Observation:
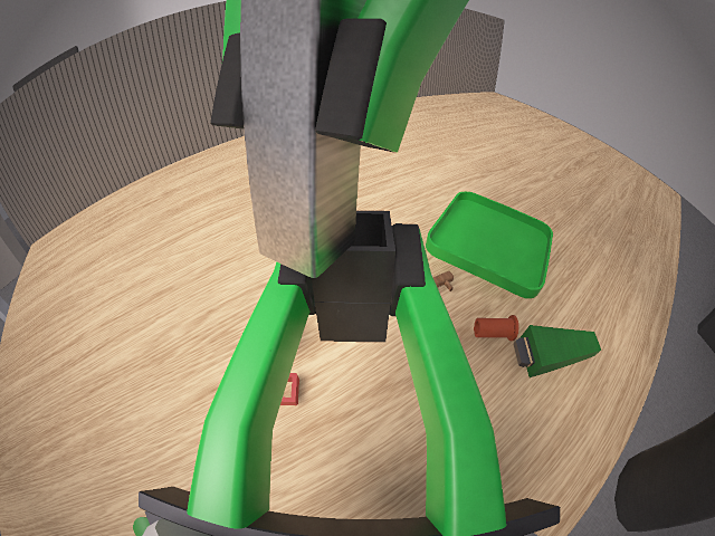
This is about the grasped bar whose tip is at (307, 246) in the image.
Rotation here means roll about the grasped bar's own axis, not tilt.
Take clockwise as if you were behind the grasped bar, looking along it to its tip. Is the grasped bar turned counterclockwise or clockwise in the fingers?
clockwise
